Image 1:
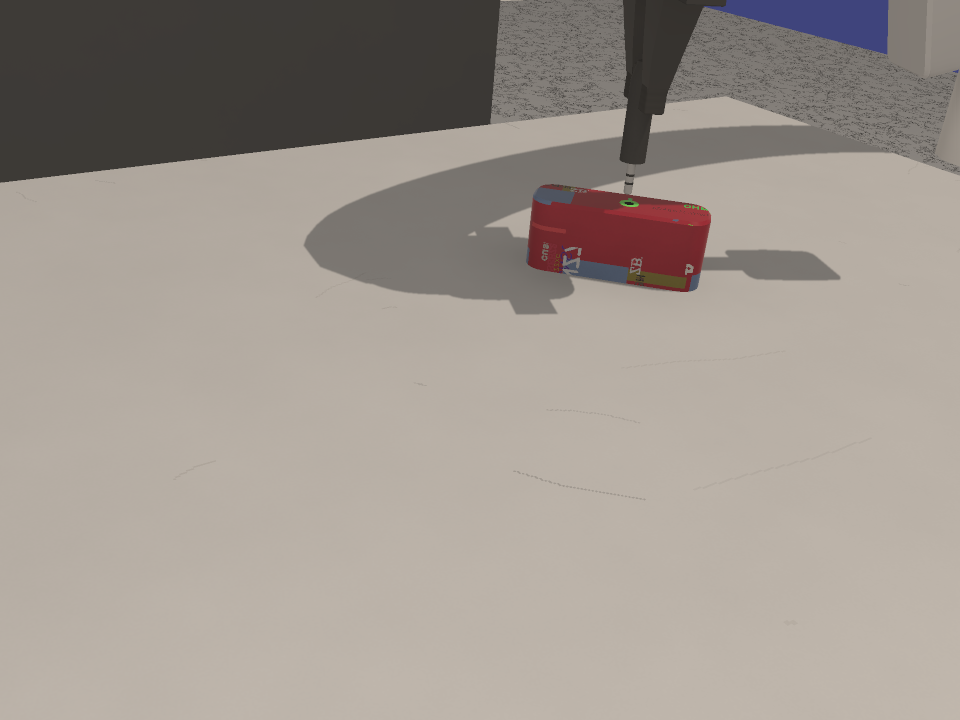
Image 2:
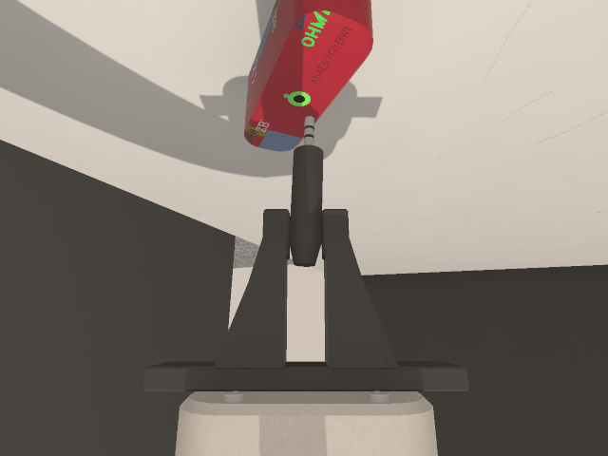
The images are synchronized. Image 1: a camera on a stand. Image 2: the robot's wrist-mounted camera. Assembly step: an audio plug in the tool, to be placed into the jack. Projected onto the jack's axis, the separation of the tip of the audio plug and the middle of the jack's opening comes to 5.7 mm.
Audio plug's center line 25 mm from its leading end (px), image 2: (307,181)
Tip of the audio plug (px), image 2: (309,117)
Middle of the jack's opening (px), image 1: (629,203)
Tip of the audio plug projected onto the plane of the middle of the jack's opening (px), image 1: (625,206)
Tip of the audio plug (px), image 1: (627,193)

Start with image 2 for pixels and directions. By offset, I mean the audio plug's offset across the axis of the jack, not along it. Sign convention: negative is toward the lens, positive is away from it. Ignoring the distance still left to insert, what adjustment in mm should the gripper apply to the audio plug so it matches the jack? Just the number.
-3
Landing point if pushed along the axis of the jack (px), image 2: (309,104)
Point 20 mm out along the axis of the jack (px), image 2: (298,148)
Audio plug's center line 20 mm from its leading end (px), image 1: (634,146)
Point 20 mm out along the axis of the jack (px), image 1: (636,157)
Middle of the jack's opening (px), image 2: (299,98)
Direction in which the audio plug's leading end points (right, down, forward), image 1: [-0.07, 0.88, 0.47]

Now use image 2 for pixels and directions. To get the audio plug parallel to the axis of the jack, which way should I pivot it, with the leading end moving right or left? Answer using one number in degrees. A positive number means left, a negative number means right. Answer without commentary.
1
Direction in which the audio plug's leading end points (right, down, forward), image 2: [0.04, -0.96, 0.28]

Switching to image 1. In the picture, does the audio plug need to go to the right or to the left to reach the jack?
It needs to go to the right.

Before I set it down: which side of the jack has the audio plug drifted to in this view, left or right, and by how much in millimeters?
Left, 1 millimeter

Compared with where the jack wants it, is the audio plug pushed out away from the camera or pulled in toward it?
Pulled in
